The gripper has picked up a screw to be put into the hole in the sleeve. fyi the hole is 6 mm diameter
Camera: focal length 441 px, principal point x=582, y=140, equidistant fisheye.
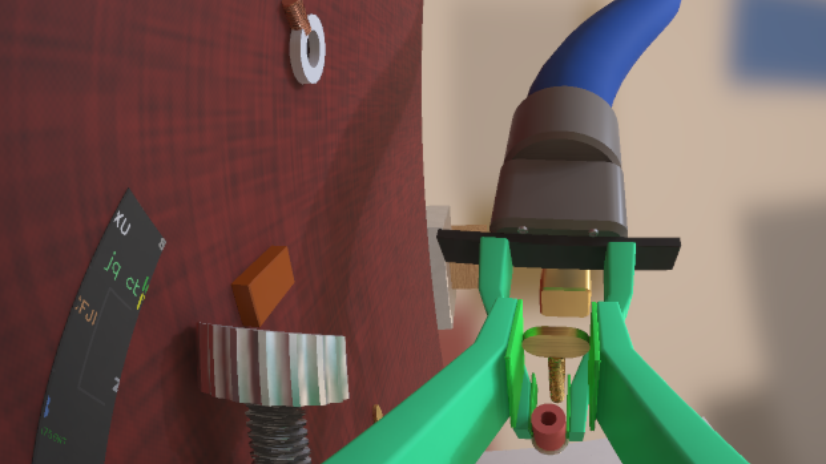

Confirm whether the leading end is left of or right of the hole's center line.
right

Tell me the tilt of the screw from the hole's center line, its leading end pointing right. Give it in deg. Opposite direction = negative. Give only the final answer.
0

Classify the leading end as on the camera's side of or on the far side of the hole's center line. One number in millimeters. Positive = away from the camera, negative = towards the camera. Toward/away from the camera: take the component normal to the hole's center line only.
2

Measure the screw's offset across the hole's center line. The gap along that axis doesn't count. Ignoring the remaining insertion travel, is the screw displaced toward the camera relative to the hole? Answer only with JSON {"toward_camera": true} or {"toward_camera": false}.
{"toward_camera": false}
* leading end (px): x=557, y=397
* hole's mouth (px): x=548, y=418
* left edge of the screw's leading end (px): x=550, y=397
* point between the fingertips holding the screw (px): x=556, y=336
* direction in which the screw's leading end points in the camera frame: [-0.04, 0.83, 0.56]
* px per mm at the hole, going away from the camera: 2.4
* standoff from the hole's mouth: 16 mm
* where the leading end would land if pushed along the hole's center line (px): x=557, y=412
